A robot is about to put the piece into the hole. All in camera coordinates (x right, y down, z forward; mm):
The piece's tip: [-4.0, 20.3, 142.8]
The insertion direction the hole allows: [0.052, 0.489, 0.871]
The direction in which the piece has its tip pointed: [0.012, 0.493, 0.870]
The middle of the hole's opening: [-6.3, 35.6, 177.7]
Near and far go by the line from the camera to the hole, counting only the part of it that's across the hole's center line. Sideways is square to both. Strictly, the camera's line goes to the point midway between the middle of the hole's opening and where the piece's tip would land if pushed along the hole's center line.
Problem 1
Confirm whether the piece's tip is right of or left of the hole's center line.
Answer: right
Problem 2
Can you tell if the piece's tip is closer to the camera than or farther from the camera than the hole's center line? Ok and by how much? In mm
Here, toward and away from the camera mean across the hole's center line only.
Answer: 5 mm closer
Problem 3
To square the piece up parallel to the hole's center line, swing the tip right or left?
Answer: right
